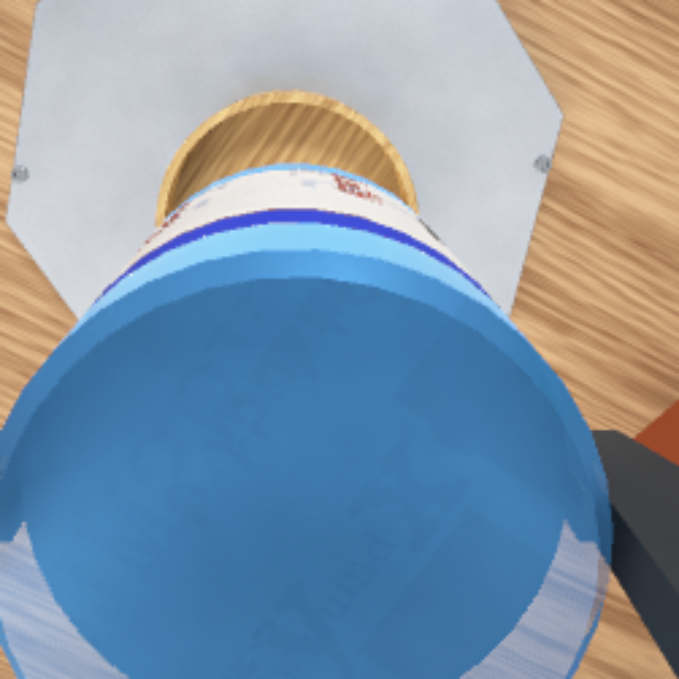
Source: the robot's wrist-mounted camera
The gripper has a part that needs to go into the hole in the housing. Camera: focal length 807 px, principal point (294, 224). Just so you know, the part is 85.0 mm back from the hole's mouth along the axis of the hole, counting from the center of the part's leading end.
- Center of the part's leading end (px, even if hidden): (293, 328)
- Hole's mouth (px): (287, 226)
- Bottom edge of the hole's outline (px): (287, 343)
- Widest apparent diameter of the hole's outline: 245 px
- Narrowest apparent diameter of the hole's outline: 239 px
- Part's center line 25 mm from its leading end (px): (294, 381)
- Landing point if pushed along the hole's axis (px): (293, 232)

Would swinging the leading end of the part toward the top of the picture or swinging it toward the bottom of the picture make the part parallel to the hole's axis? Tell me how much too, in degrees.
0°

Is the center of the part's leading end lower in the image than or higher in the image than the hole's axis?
Lower

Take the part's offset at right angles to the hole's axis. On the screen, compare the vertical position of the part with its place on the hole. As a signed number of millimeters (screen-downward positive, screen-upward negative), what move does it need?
-1.7 mm
